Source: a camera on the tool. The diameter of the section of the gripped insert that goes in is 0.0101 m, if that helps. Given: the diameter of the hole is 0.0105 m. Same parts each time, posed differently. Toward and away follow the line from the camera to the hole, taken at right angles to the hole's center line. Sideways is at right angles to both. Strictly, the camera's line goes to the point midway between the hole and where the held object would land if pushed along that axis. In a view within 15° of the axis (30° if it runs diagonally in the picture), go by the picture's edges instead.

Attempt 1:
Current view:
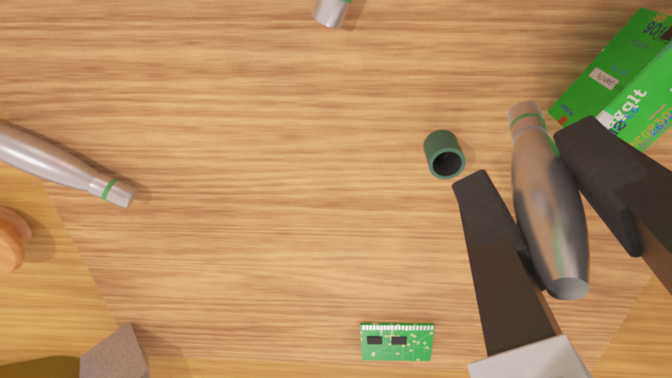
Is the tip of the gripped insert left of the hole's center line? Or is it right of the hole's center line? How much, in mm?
right, 29.7 mm

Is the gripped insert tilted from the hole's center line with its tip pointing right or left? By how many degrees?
right, 12°

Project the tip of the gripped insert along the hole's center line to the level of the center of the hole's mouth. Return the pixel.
(523, 112)

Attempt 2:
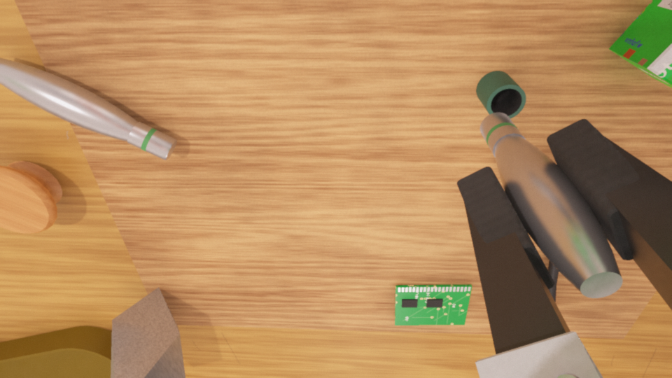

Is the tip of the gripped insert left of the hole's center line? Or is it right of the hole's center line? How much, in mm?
left, 5.8 mm

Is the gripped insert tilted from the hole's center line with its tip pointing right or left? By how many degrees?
0°

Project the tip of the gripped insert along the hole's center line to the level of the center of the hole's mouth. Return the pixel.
(487, 113)

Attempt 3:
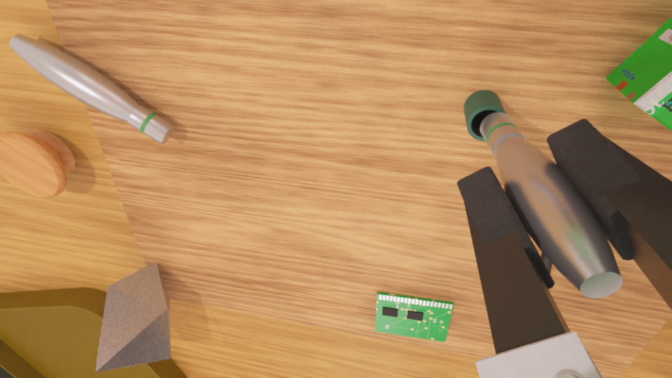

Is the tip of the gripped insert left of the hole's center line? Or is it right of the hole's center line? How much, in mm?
right, 2.2 mm

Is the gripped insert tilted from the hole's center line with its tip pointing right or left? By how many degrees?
left, 8°

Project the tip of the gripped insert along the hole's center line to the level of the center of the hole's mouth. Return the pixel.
(494, 122)

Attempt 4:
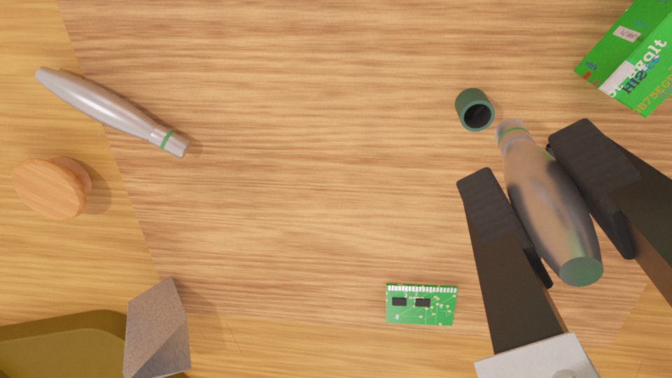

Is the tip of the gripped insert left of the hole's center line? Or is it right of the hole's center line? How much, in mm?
right, 6.8 mm

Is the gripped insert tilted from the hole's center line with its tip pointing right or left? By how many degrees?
right, 2°

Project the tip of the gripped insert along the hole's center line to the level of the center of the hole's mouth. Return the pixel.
(494, 107)

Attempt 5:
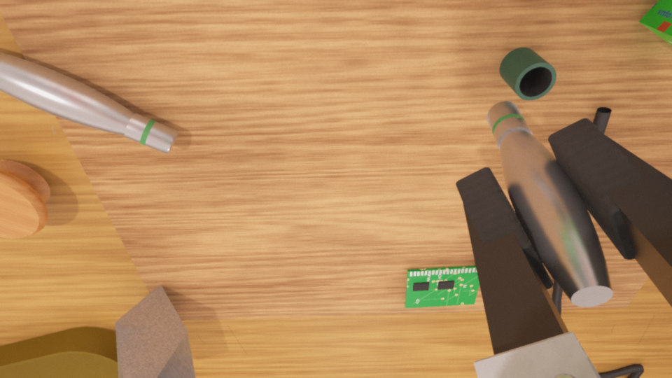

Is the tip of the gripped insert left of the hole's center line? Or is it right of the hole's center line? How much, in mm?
left, 13.8 mm

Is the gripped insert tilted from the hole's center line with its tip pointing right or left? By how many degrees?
right, 6°

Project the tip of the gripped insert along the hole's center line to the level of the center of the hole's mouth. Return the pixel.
(494, 104)

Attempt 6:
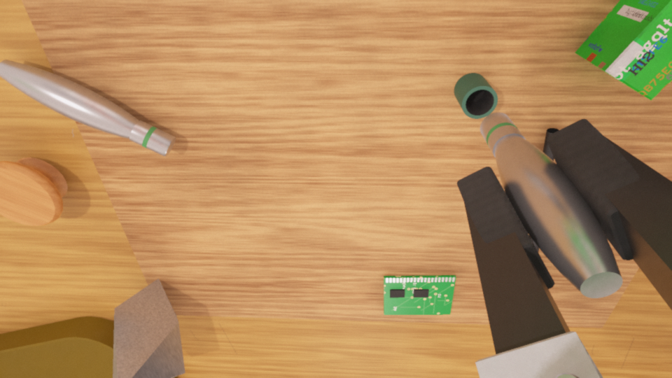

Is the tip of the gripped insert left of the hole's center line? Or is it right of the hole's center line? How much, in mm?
0.0 mm

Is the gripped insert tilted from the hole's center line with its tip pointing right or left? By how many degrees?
0°

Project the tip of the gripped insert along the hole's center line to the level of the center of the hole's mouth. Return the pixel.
(479, 102)

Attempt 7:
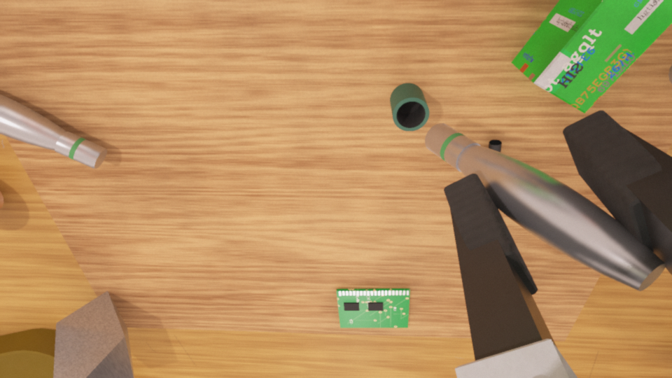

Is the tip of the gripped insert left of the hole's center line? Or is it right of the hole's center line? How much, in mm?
right, 6.1 mm

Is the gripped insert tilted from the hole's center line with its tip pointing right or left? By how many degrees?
left, 27°

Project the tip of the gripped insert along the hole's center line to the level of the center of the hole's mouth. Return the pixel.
(430, 119)

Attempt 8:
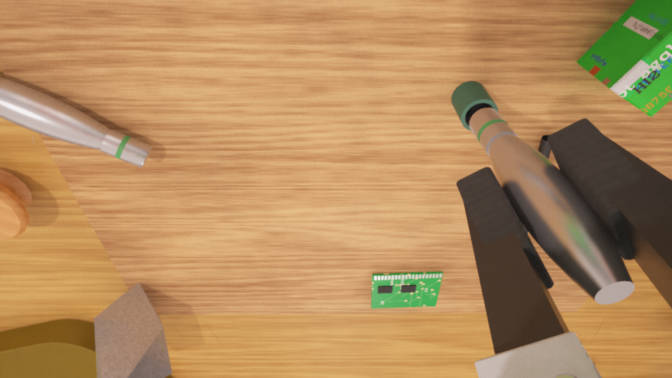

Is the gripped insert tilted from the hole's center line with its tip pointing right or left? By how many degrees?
left, 3°

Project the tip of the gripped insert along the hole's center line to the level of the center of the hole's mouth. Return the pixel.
(474, 104)
